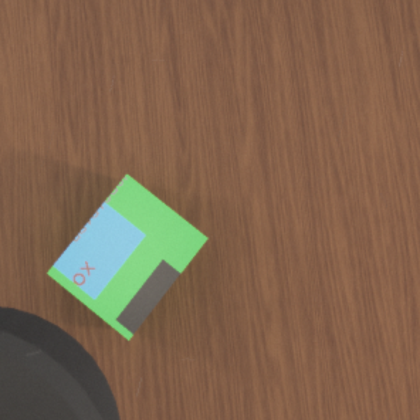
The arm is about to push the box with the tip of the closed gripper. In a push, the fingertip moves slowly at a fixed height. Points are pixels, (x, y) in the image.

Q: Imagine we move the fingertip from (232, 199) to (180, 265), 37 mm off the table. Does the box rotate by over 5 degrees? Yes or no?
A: Yes
